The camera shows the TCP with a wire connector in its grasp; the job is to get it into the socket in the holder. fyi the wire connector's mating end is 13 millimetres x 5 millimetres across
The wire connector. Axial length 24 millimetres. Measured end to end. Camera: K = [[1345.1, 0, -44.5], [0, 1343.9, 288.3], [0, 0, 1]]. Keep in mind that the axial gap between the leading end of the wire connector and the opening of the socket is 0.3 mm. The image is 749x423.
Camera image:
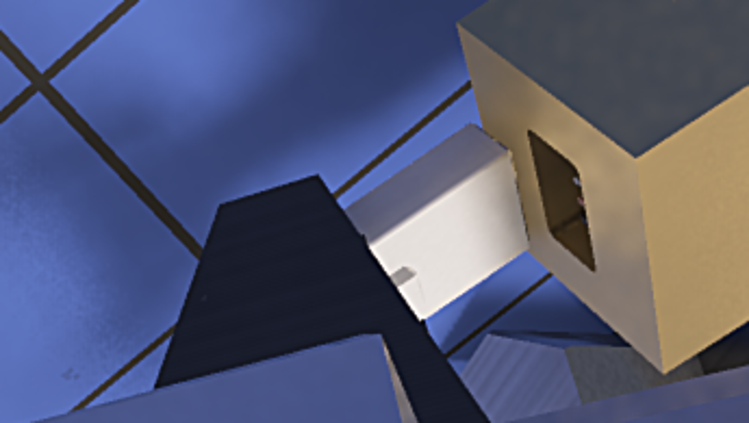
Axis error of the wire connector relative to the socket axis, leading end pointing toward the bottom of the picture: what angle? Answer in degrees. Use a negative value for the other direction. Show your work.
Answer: Leading end at (502,185)
10 mm back along its center line: (403,253)
If it were straight, that would be at (401,251)
The difference has a component of 2.3 px toward the bottom of the picture
At about 12.07 px/mm, that's 2.3 / 12.07 = 0.2 mm
Its tail end leans asin(0.2 / 10) = 1° that way, so its leading end points toward the top of the picture
Answer: -1
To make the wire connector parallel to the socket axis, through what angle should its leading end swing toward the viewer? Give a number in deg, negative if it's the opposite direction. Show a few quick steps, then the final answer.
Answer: Leading end at (502,185)
10 mm back along its center line: (403,253)
If it were straight, that would be at (401,251)
The difference has a component of 0.8 px toward the viewer
At about 2.62 px/mm, that's 0.8 / 2.62 = 0.3 mm
Its tail end leans asin(0.3 / 10) = 2° that way, so its leading end points away from the viewer
Answer: 2
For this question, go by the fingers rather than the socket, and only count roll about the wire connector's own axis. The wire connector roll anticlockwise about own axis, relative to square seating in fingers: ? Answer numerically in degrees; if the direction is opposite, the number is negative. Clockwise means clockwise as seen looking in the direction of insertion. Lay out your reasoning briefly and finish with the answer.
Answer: Across its leading end, its midline runs from (483,169) to (523,201)
Square in the fingers, that would run from (483,169) to (523,201)
So it's rolled about 0°
Answer: 0
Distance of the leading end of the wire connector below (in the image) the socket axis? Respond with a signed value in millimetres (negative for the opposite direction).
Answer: -3.8
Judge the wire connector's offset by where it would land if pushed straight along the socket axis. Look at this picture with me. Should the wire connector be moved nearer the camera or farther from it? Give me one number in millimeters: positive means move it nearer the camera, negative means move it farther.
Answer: +8.2 mm
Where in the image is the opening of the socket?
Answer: (562,203)
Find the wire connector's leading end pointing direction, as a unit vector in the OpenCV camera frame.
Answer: [0.82, -0.57, -0.03]
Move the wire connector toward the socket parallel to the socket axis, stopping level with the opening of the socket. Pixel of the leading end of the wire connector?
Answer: (506,182)
